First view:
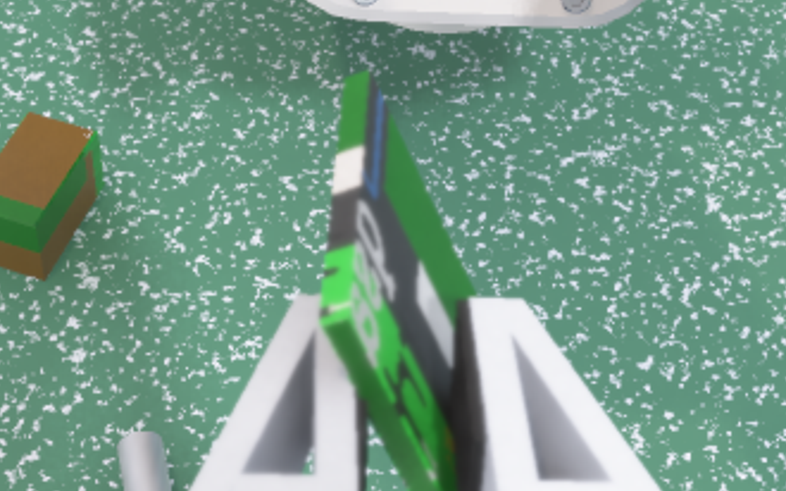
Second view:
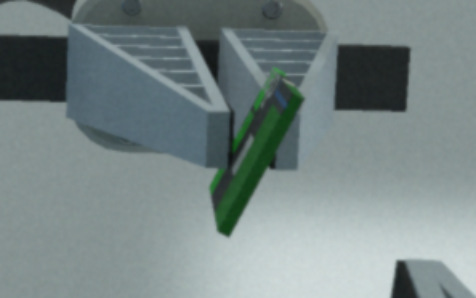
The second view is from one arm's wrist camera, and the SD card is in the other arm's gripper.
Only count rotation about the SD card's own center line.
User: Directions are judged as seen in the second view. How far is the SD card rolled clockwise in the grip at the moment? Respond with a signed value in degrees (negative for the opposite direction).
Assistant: +25
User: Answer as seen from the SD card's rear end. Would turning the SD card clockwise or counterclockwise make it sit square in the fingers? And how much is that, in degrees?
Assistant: 25° clockwise
